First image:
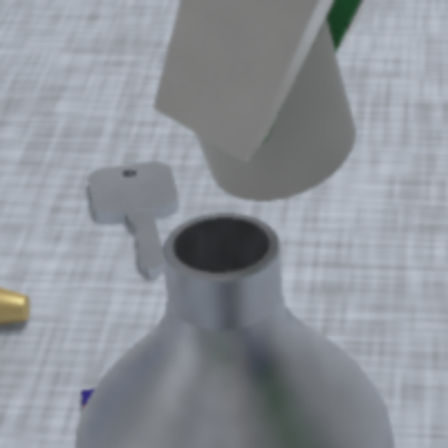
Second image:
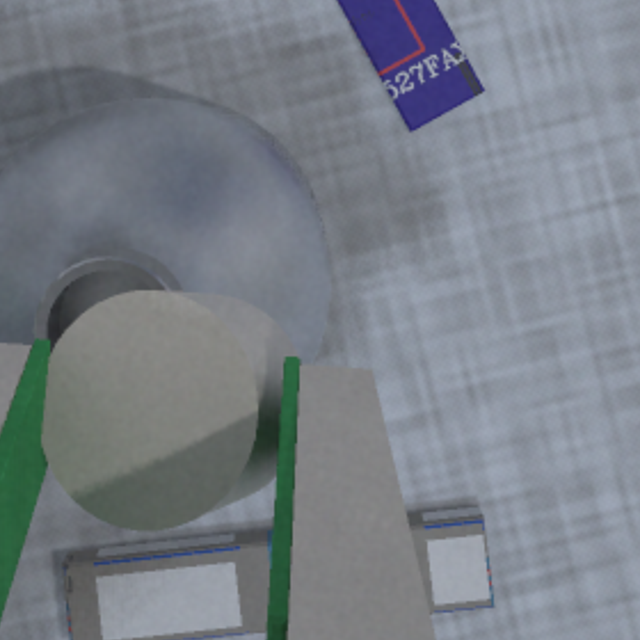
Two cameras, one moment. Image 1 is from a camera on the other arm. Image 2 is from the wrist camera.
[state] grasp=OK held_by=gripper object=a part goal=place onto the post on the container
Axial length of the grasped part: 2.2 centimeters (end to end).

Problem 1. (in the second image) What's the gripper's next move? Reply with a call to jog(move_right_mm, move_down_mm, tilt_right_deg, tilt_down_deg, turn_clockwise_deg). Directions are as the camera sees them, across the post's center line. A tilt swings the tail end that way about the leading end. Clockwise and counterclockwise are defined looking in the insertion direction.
jog(-13.7, -5.9, 14, 9, 0)
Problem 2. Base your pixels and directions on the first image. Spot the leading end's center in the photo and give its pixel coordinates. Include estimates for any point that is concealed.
(282, 148)
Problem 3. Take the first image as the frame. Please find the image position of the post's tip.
(221, 244)
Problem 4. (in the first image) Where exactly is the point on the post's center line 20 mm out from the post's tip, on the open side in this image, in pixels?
(214, 133)
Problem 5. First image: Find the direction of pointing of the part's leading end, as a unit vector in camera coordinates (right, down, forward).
[0.27, 0.55, 0.79]
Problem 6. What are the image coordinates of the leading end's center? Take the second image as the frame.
(208, 397)
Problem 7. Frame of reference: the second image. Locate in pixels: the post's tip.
(107, 332)
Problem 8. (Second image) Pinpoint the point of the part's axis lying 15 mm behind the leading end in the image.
(168, 404)
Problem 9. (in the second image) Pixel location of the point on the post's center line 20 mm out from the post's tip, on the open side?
(83, 363)
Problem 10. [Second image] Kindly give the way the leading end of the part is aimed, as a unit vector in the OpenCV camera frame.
[0.25, 0.19, 0.95]
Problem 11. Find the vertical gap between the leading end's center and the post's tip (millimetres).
10.8 mm
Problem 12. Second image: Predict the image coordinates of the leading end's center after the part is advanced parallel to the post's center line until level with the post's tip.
(214, 378)
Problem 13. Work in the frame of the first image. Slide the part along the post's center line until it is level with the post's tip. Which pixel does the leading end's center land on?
(283, 205)
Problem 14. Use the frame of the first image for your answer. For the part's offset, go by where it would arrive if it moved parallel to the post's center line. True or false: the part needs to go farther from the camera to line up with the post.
False
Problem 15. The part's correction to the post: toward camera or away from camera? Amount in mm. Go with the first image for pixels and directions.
Toward camera, 10.6 mm.
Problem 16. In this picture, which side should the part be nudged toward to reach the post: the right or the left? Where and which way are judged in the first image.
It should be nudged toward the left.
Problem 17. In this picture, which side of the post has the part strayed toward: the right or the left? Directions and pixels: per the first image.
It has strayed toward the right.
